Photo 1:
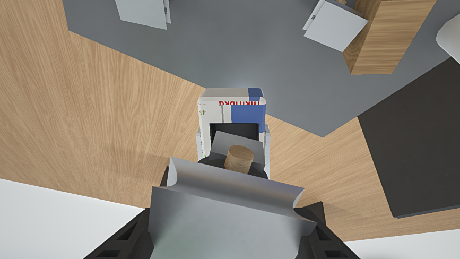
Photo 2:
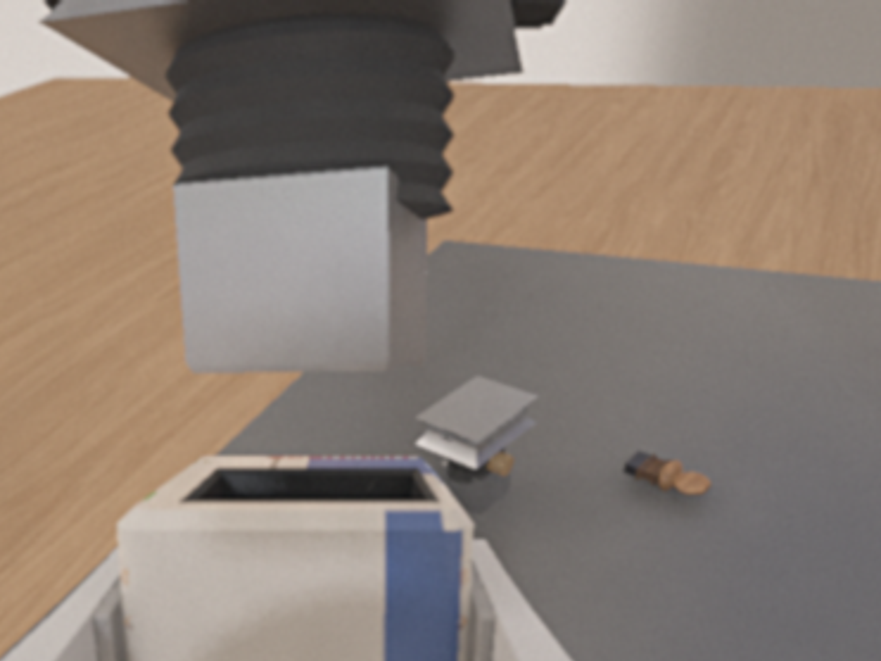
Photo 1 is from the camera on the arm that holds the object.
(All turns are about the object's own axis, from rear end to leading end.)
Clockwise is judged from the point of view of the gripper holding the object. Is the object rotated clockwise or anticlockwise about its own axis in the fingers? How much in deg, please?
15° clockwise
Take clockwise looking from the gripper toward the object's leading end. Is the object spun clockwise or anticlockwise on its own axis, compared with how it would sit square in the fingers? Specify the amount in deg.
15° clockwise
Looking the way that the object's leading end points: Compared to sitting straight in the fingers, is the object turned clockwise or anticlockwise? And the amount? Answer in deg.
15° clockwise
